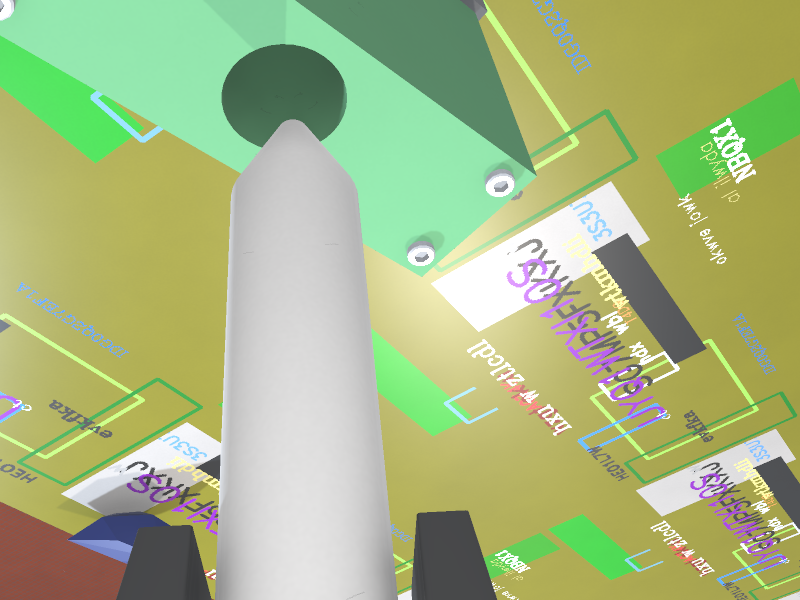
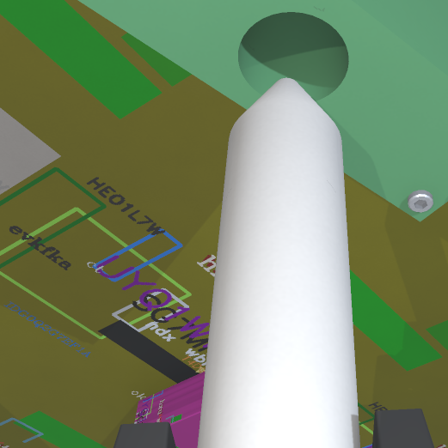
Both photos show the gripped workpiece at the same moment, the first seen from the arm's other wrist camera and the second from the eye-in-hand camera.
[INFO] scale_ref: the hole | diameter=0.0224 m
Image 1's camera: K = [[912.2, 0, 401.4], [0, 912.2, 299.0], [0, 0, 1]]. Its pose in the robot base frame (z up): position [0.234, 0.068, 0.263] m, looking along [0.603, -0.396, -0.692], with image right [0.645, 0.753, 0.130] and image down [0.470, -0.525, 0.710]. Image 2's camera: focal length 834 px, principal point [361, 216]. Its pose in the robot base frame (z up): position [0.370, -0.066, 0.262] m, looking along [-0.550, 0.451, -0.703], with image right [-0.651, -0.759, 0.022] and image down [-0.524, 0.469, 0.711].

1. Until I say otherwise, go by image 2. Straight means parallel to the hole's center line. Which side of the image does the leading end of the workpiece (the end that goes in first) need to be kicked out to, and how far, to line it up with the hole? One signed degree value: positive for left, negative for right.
-2°
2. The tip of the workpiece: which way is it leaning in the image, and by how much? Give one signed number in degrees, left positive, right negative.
2°
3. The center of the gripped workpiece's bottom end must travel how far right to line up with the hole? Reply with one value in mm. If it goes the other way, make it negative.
1.0
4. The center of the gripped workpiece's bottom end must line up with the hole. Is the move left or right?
Right
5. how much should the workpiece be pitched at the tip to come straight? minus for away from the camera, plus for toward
+3°
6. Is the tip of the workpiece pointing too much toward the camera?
No
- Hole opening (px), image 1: [284, 100]
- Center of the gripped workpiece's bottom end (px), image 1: [293, 131]
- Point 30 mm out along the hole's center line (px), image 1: [292, 207]
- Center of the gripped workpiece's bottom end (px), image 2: [286, 88]
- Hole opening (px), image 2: [293, 60]
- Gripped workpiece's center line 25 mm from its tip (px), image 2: [285, 170]
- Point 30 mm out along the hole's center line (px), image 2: [287, 158]
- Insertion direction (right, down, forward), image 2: [-0.02, -0.71, 0.70]
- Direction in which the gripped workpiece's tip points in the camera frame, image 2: [-0.05, -0.68, 0.73]
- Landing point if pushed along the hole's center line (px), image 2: [288, 60]
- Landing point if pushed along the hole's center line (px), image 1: [290, 100]
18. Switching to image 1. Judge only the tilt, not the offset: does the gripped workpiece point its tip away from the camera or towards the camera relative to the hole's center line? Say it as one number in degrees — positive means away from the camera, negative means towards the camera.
-3
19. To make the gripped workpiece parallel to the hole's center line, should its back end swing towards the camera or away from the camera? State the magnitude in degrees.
3° towards
